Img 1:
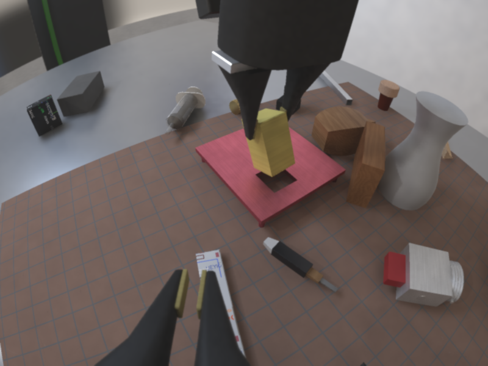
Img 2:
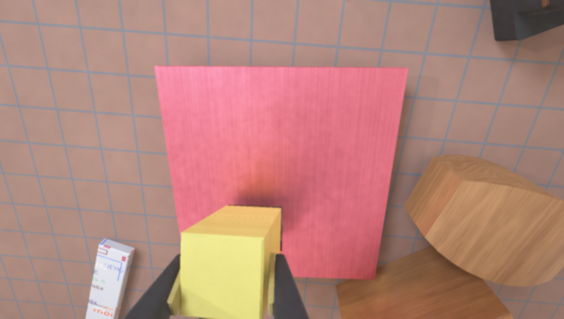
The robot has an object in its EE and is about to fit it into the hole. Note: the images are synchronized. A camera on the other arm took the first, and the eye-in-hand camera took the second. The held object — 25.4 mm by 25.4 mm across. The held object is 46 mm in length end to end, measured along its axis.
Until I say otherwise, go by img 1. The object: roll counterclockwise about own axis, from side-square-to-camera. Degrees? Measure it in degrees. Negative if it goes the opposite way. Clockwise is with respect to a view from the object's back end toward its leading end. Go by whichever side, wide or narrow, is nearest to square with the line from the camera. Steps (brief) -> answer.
Across its leading end, its midline runs from x=263, y=172 to x=284, y=160
Square to the camera, that would run from x=260, y=169 to x=288, y=163
So it's rolled about 33° counterclockwise
Final answer: 33

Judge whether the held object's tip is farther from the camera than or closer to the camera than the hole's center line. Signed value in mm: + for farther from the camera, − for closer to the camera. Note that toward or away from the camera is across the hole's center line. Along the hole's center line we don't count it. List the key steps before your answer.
Img 1: leading end at x=274, y=166, hole at x=276, y=177
Img 2: leading end at x=252, y=234, hole at x=256, y=228
Let g be the gap along the axis, d the offset away from img 1's camera, and s the offset to the right in img 1
s ≈ -2.8 mm
In img 1 it looks 9.1 mm out along the axis: 0.71 g + 0.7 d + 0.01 s = 9.1
In img 2 it looks 2.7 mm out along the axis: 0.58 g - 0.68 d + 0.44 s = 2.7
Solving: g = 10.1 mm, d = 2.8 mm
Final answer: 2.8

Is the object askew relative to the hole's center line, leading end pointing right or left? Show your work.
Leading end at x=274, y=166
30 mm back along its center line: x=267, y=134
If it were straight, that would be at x=277, y=137
The difference has a component of 11.0 px left
At about 1.27 px/mm, that's 11.0 / 1.27 = 8.7 mm
Its back end leans asin(8.7 / 30) = 17° that way, so its leading end points right
Final answer: Right

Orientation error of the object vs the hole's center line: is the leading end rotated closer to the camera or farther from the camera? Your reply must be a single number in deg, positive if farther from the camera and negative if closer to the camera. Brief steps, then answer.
Leading end at x=274, y=166
30 mm back along its center line: x=267, y=134
If it were straight, that would be at x=277, y=137
The difference has a component of 4.3 px farther from the camera
At about 0.74 px/mm, that's 4.3 / 0.74 = 5.8 mm
Its back end leans asin(5.8 / 30) = 11° that way, so its leading end points closer to the camera
Final answer: -11

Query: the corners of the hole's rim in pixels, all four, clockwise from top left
x=255, y=174, x=278, y=163, x=297, y=180, x=274, y=193

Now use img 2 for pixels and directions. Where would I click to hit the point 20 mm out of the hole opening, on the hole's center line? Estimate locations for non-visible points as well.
x=250, y=256

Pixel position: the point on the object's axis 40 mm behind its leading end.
x=226, y=269

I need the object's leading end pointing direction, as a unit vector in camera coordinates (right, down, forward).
[0.11, -0.02, 0.99]

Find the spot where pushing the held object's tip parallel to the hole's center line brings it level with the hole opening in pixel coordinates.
x=255, y=221

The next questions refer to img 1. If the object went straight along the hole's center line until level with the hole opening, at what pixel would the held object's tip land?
x=273, y=174

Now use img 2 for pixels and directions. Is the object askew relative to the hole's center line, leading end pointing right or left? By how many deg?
Right, 8°
